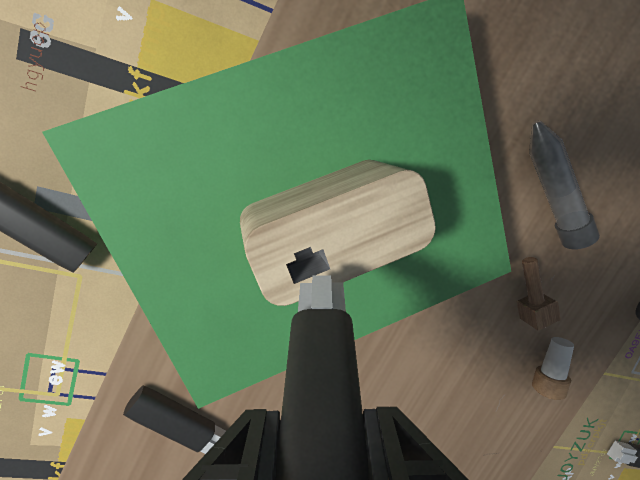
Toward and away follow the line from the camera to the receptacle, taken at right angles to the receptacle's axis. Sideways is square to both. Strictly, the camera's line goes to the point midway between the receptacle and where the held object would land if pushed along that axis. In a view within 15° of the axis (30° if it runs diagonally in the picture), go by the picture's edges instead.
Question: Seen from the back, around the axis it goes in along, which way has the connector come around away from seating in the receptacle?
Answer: Clockwise
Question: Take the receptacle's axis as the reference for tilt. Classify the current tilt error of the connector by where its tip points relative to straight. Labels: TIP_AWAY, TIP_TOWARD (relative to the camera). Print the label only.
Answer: TIP_TOWARD
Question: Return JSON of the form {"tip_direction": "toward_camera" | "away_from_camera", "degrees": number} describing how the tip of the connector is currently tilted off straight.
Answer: {"tip_direction": "toward_camera", "degrees": 2.1}
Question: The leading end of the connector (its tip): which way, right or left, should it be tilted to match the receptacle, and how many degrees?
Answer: Left, 16.1°
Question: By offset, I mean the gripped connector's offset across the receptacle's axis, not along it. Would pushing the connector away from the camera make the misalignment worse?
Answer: Yes
